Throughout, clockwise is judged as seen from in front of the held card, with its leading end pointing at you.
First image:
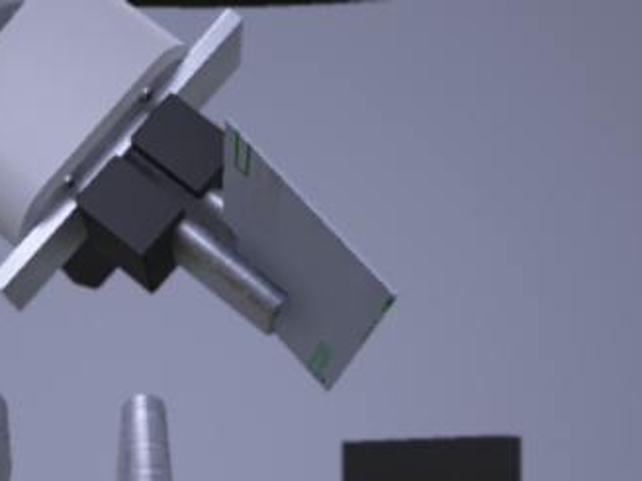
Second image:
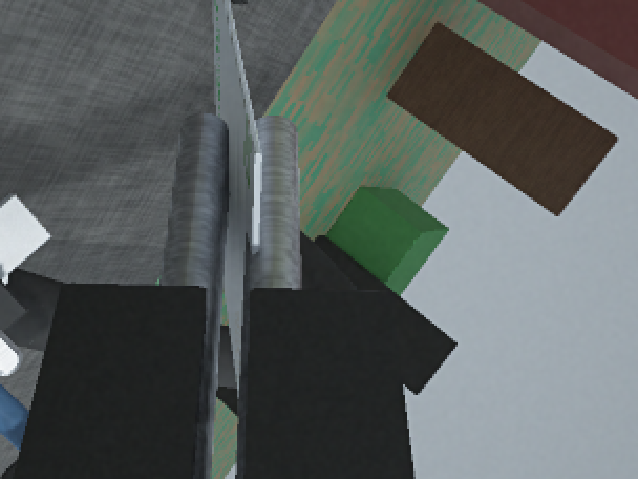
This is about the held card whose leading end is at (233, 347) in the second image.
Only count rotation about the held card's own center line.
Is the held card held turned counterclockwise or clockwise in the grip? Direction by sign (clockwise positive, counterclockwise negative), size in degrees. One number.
9
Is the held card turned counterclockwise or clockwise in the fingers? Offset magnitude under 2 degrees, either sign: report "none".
clockwise
